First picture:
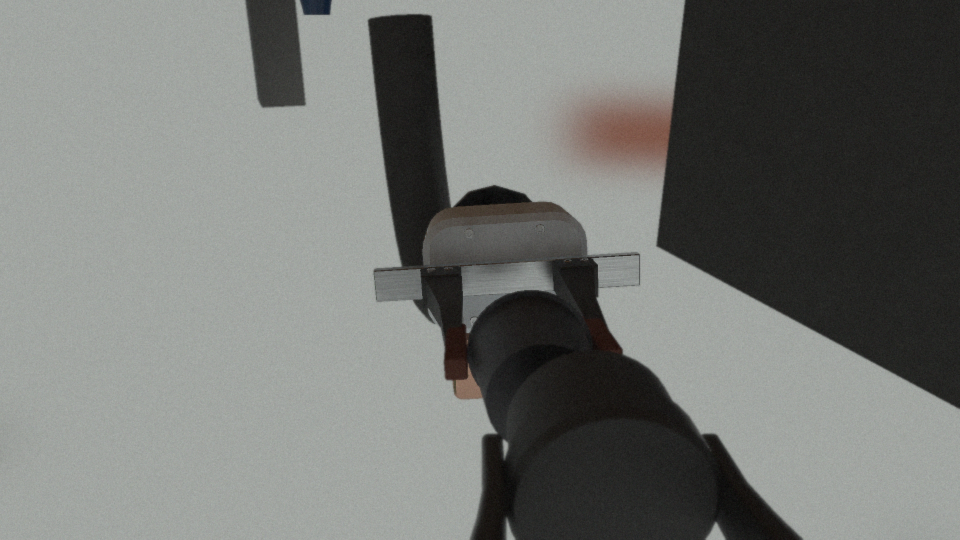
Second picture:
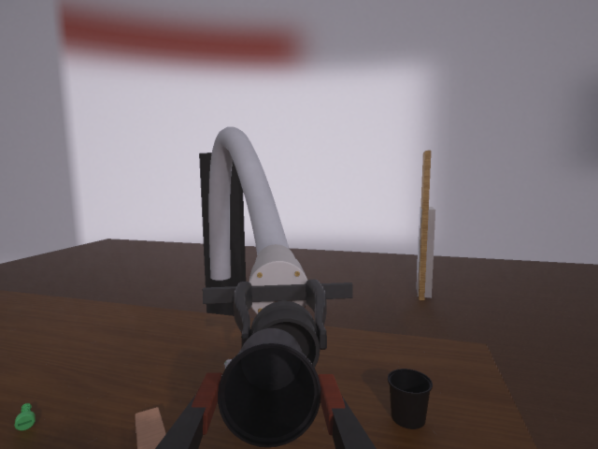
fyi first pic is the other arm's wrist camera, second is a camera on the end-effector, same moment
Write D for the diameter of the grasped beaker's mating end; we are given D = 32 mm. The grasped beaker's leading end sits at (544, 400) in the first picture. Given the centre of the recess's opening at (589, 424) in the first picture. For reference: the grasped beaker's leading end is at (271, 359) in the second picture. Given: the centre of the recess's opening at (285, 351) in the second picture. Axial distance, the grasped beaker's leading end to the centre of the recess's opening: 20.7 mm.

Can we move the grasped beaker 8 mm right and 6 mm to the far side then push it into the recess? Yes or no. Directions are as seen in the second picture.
No. Swing the grasped beaker's back end 5 degrees to the far side, pivoting on its leading end. Then make that move, and guide it straight in.
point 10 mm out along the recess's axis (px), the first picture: (582, 403)
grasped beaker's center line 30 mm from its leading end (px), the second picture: (270, 385)
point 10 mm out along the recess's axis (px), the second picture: (286, 359)
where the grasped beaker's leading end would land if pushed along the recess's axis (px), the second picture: (270, 343)
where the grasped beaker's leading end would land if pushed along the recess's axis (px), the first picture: (553, 444)

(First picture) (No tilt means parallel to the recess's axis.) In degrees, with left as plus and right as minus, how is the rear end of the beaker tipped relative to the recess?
+3°
